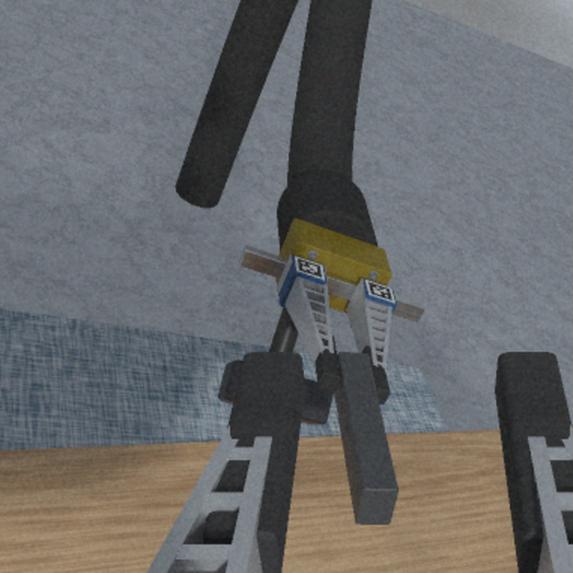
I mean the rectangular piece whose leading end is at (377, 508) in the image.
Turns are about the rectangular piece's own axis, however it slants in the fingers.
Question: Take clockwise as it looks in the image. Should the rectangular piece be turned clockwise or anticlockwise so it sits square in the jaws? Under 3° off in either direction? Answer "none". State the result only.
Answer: Clockwise
